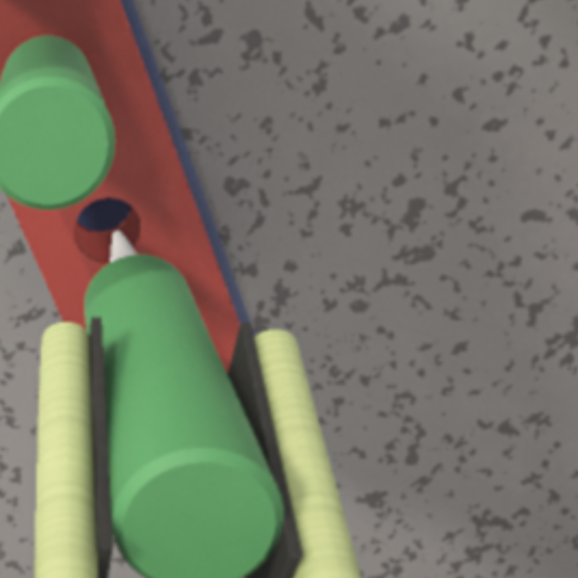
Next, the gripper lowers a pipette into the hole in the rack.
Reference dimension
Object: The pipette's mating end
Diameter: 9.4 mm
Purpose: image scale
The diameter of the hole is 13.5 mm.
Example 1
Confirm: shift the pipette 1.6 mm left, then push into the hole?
Yes. It's already straight, so go ahead.
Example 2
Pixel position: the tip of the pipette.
[117, 235]
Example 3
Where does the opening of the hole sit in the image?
[107, 230]
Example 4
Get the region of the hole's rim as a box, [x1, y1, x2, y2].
[73, 197, 141, 263]
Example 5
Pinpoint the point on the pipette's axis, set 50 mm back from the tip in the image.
[144, 331]
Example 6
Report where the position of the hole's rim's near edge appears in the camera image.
[99, 198]
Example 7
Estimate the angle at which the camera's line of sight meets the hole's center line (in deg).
16 degrees
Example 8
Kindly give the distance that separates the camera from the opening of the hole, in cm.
18.8 cm
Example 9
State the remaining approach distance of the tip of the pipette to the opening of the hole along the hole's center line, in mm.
2.9 mm
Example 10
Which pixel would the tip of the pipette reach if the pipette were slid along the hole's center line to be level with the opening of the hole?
[116, 231]
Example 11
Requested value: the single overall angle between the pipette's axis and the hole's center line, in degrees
0 degrees
